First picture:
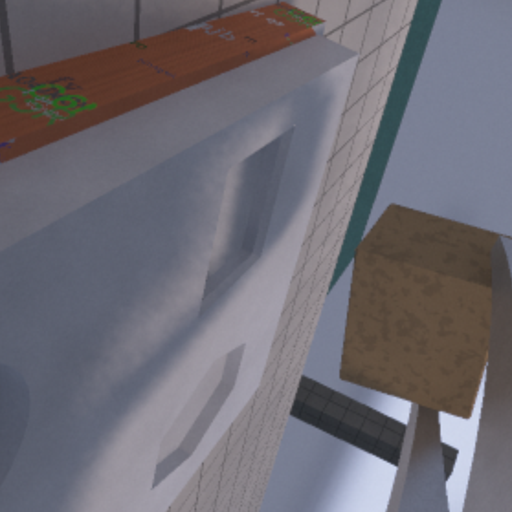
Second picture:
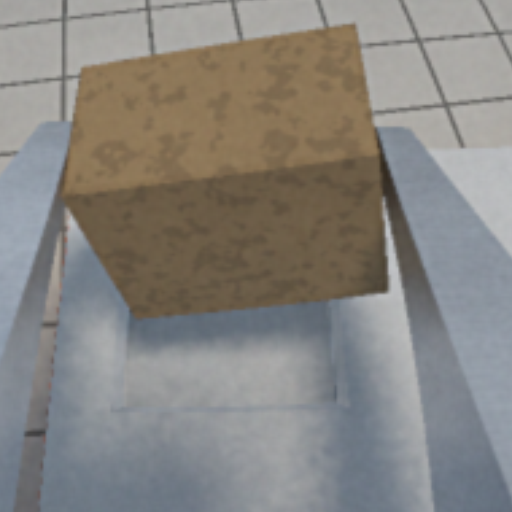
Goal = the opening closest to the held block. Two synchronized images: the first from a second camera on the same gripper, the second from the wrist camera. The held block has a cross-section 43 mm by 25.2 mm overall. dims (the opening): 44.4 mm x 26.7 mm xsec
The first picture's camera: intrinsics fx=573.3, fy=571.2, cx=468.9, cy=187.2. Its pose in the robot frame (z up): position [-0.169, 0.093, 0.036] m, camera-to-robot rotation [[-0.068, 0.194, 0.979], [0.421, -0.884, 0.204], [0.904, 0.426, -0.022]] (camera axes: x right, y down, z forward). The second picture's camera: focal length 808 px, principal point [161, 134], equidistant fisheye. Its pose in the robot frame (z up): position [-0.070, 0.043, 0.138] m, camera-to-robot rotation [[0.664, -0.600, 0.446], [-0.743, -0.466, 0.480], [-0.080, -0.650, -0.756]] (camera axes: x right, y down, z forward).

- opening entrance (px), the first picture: [247, 220]
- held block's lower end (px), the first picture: [364, 289]
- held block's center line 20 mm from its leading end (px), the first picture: [433, 310]
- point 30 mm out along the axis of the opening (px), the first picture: [348, 268]
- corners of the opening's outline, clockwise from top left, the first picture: [232, 173], [289, 134], [258, 256], [203, 308]
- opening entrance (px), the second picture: [229, 344]
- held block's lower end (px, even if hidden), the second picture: [259, 246]
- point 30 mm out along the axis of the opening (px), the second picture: [227, 272]
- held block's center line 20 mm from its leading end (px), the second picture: [237, 177]
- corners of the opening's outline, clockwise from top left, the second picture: [127, 292], [328, 287], [338, 399], [120, 403]
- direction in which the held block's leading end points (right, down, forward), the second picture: [0.26, 0.64, 0.72]
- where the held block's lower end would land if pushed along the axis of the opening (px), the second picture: [255, 336]
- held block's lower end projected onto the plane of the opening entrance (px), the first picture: [246, 233]

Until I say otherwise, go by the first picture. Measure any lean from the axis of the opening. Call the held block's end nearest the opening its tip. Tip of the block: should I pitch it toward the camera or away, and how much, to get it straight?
Toward, 7°

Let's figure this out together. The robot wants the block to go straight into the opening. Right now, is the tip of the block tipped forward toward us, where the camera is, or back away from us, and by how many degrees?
Back away from us, 7 degrees.

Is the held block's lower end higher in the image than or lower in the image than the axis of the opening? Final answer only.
lower

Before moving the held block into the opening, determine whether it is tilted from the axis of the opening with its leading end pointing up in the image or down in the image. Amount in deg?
down, 8°

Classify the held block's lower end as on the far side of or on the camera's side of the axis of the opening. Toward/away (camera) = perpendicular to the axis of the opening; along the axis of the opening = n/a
far side

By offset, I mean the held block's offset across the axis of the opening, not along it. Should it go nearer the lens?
Yes

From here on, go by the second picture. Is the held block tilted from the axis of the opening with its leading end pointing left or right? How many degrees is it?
right, 11°
